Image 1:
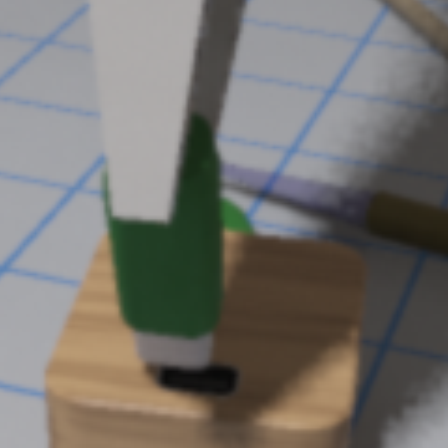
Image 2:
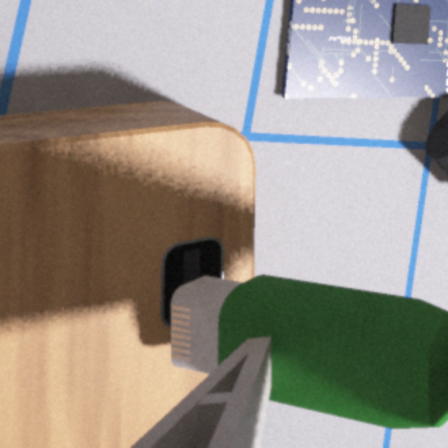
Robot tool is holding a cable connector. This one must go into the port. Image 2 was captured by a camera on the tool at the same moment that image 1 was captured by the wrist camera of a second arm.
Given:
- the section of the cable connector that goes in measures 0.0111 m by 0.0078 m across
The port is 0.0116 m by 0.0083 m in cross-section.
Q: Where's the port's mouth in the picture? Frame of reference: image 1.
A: [198, 377]
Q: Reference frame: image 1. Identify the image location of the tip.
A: [174, 342]
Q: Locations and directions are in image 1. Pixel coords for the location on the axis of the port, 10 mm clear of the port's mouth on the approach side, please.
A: [200, 316]
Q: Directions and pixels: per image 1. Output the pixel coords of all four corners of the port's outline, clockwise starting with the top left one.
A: [164, 358], [240, 367], [233, 397], [155, 388]
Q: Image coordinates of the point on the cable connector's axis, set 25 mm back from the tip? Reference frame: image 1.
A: [166, 237]
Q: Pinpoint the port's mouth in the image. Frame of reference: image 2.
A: [193, 281]
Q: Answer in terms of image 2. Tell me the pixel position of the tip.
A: [191, 320]
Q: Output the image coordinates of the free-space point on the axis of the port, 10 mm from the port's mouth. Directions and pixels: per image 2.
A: [213, 302]
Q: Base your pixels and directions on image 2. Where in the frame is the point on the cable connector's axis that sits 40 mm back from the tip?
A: [429, 366]
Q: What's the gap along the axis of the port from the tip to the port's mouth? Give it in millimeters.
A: 4 mm
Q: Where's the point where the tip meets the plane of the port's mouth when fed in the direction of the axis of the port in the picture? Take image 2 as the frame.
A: [182, 310]
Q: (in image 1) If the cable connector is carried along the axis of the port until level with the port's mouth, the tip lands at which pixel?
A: [174, 369]
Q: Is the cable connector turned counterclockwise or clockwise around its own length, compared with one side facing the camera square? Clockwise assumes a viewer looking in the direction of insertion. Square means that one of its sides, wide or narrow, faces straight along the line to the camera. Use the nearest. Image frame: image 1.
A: Clockwise
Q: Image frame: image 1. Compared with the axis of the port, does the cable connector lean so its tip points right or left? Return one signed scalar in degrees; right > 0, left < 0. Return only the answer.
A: 3
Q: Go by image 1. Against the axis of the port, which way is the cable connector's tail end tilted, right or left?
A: Left
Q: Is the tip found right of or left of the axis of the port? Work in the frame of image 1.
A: Left
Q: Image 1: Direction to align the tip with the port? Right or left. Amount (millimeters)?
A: Right, 4 mm
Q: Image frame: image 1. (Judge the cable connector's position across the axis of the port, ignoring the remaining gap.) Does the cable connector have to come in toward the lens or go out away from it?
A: in
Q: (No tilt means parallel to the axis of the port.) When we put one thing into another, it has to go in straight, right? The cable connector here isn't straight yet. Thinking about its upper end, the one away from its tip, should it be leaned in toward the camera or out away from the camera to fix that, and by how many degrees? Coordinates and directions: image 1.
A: Out away from the camera, 28 degrees.
